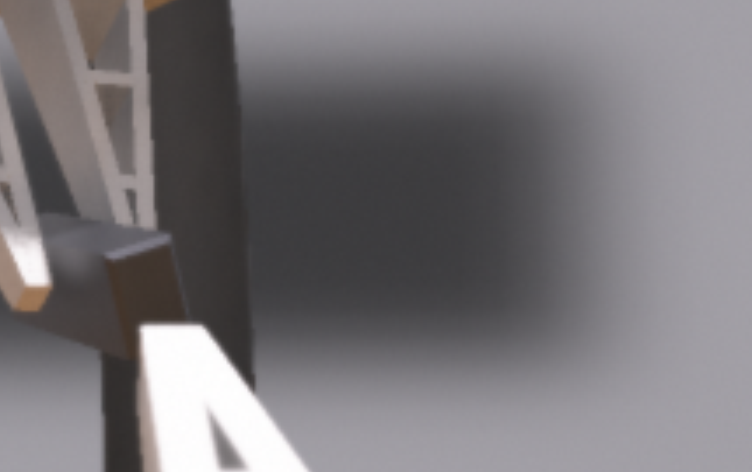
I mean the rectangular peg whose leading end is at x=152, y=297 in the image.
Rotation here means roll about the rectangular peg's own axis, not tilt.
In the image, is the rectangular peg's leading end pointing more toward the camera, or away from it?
toward
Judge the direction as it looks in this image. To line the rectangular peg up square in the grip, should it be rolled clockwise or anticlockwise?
clockwise
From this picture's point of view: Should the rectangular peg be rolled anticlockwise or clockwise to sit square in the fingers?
clockwise
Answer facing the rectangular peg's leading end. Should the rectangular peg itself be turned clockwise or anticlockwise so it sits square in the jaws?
clockwise
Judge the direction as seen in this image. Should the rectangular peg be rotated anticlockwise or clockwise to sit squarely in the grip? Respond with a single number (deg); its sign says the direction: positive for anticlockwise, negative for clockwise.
-20
